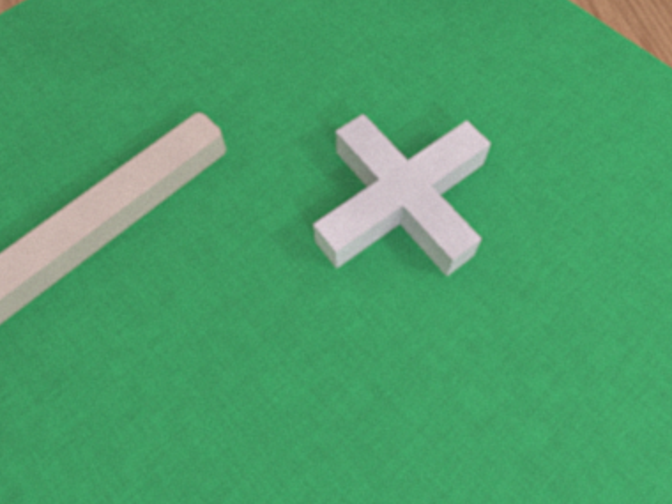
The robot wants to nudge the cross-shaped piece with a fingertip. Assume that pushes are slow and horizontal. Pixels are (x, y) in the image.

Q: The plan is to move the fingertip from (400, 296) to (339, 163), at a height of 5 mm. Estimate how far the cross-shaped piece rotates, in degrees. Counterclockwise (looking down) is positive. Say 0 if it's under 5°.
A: -55
